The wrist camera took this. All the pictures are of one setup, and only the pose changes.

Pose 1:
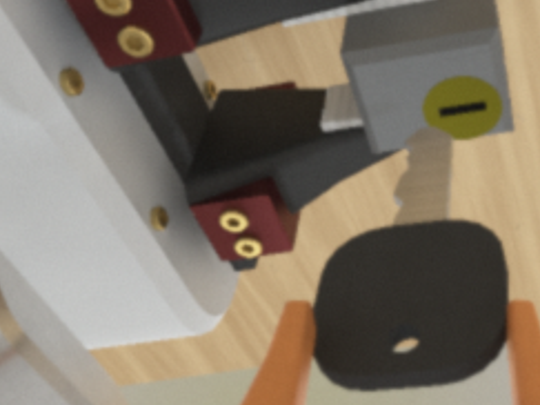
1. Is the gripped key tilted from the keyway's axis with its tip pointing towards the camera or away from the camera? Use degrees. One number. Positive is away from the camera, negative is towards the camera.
3
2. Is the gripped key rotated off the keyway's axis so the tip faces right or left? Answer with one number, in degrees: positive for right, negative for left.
3
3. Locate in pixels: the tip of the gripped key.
(427, 132)

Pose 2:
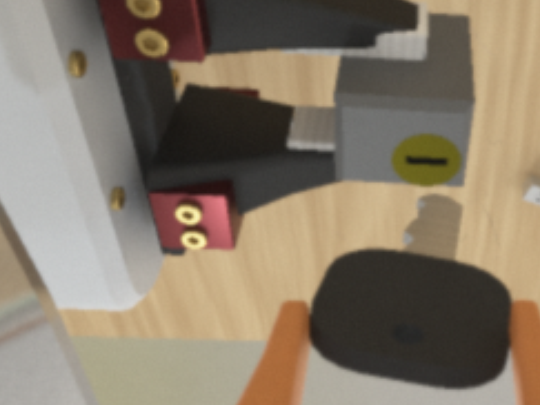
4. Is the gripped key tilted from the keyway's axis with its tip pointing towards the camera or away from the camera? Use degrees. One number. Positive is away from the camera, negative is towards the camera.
21
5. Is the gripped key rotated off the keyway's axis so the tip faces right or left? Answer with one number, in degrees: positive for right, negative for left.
6
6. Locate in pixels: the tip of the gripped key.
(439, 199)

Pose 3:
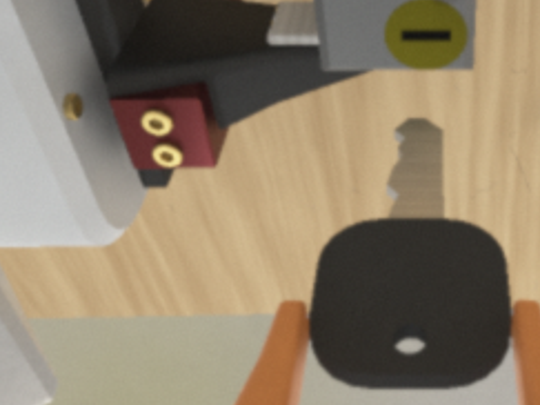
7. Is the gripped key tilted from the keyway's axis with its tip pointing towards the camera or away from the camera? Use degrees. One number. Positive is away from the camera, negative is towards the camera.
0
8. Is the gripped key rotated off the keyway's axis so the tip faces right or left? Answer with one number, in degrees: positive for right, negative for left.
0
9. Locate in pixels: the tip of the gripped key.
(416, 122)

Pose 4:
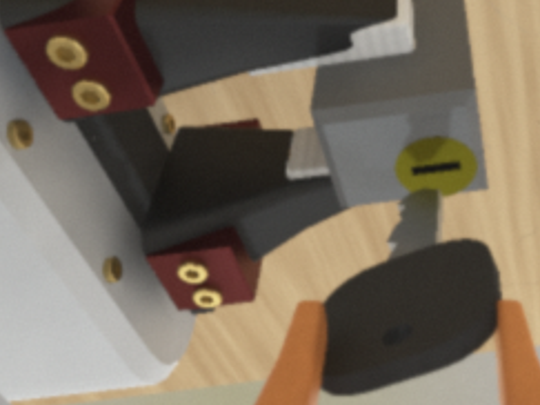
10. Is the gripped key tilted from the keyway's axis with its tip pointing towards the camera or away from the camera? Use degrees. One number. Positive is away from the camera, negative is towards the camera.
20
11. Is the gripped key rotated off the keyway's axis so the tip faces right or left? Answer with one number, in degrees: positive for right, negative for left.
3
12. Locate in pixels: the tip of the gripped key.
(418, 195)

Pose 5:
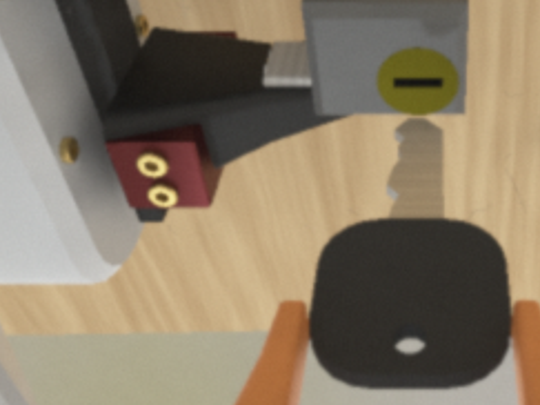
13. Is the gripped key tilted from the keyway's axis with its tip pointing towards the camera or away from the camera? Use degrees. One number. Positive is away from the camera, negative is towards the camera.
0
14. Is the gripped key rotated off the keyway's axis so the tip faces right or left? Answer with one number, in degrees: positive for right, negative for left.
0
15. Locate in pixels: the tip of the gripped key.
(416, 122)

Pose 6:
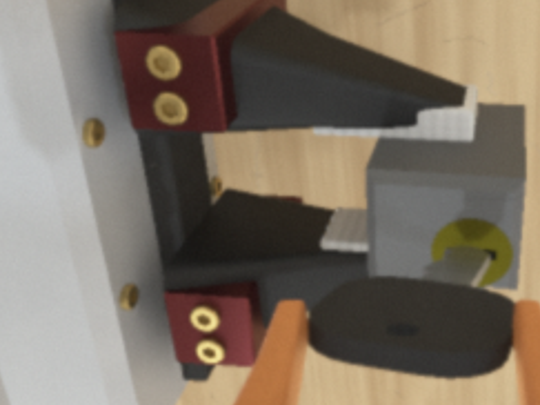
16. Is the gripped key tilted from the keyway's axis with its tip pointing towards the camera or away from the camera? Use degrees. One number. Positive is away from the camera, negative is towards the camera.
18
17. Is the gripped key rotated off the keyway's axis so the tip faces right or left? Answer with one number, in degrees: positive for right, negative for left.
9
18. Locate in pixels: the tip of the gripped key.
(468, 251)

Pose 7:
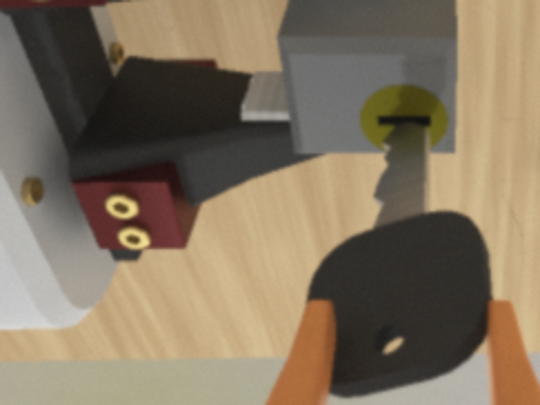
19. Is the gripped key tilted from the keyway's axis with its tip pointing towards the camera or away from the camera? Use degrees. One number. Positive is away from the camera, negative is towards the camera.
1
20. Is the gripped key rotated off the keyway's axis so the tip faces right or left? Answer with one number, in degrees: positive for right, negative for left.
0
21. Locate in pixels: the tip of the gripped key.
(404, 128)

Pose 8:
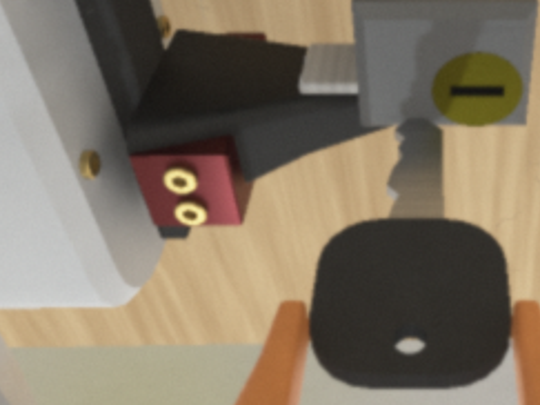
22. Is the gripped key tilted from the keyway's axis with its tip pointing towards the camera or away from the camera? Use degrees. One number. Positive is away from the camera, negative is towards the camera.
0
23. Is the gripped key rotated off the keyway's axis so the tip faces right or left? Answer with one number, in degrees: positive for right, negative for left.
0
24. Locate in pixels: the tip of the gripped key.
(416, 122)
